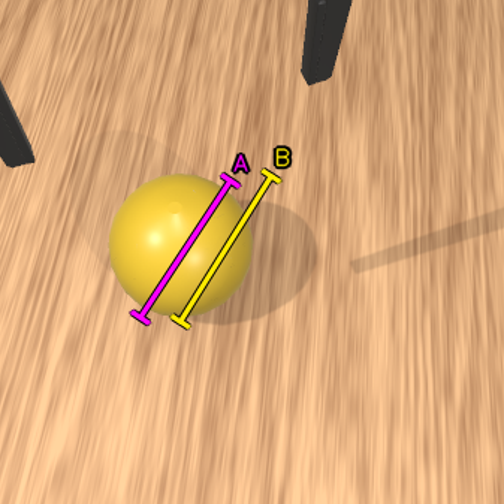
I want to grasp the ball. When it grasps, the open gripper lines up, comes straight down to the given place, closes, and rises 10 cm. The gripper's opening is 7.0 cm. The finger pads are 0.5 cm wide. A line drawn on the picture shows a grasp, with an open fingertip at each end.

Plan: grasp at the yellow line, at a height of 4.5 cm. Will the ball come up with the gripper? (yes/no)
no
